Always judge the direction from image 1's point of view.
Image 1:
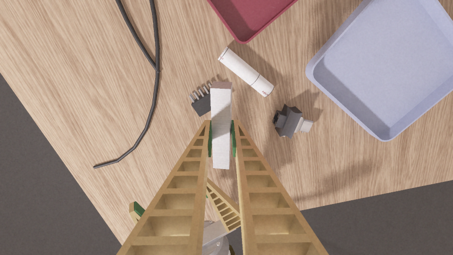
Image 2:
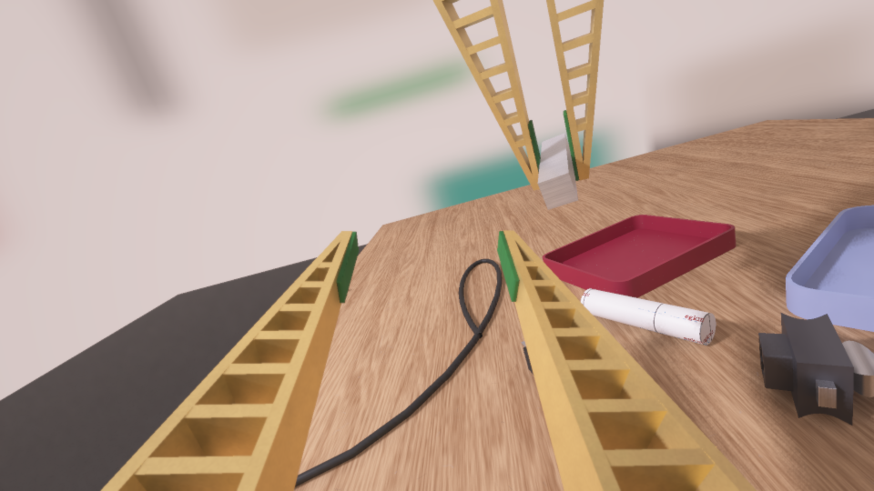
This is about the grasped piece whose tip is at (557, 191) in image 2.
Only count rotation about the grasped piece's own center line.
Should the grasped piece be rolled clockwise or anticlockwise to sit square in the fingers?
anticlockwise

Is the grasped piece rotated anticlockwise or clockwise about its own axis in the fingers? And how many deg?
7° clockwise
